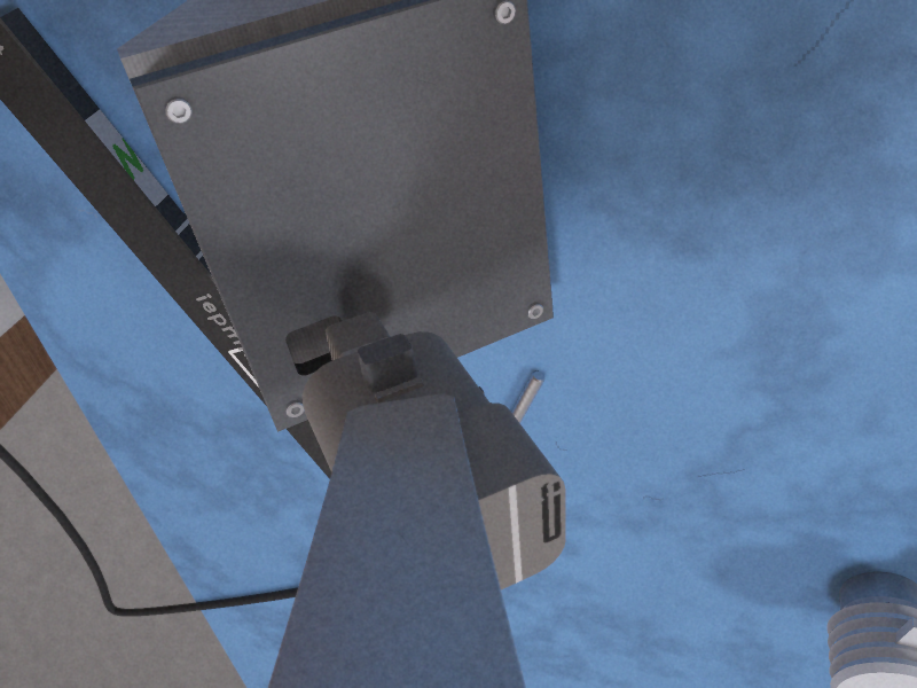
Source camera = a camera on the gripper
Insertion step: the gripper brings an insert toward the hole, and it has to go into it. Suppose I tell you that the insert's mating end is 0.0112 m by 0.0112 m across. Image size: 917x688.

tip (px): (353, 338)
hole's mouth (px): (319, 346)
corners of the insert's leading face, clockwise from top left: (324, 326), (373, 310), (381, 349), (334, 366)
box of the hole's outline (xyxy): [283, 313, 353, 378]
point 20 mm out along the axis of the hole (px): (347, 400)
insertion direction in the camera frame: [-0.42, -0.55, 0.72]
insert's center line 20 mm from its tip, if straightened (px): (386, 394)
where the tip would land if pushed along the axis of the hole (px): (342, 319)
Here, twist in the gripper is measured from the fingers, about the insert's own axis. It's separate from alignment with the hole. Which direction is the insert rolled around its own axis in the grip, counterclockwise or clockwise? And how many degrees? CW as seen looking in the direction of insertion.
clockwise, 4°
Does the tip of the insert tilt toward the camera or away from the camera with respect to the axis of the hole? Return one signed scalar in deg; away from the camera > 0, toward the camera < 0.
0
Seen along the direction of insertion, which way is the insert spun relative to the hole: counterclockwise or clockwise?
It's spun clockwise.
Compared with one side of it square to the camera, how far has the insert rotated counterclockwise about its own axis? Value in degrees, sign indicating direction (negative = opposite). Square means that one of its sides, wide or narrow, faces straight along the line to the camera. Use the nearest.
-14
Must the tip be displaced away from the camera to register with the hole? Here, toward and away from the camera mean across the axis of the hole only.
yes
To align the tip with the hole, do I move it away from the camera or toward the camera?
away
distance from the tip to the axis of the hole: 8.0 mm
